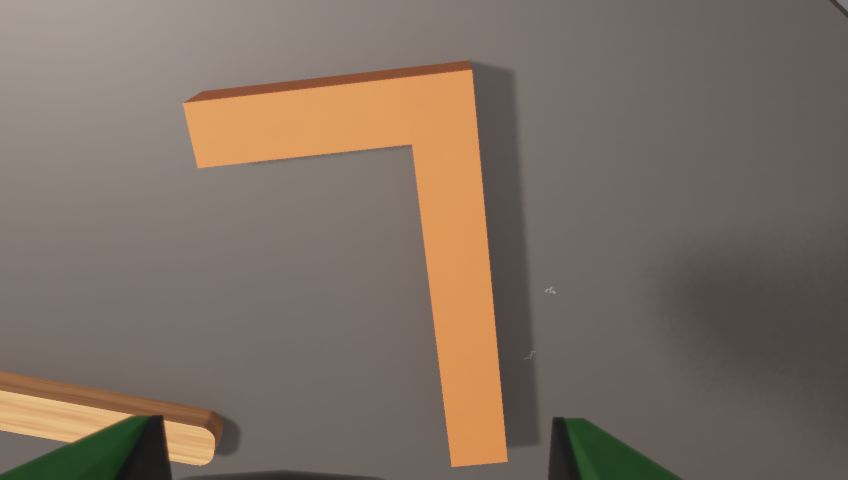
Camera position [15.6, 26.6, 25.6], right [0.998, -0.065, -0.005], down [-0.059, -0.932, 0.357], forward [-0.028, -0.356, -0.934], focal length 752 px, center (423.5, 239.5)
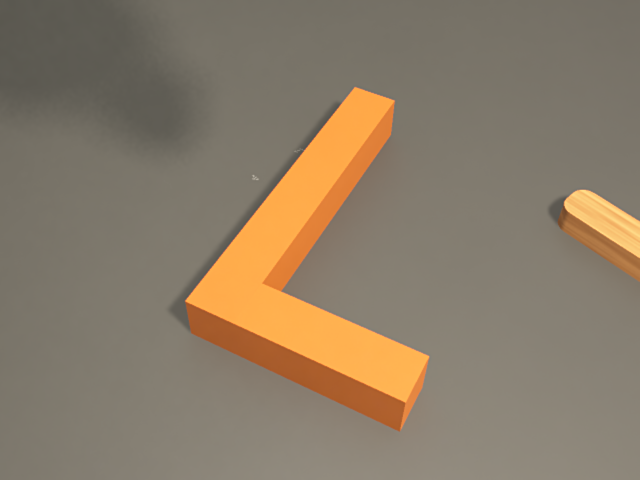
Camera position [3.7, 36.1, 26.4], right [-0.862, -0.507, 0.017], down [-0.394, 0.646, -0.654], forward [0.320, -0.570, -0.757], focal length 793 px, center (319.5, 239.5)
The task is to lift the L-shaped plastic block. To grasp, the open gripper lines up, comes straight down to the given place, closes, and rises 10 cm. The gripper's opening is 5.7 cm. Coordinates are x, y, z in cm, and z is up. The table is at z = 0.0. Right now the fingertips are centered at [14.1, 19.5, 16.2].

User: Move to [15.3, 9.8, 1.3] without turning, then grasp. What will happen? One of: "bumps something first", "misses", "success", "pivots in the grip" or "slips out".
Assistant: success
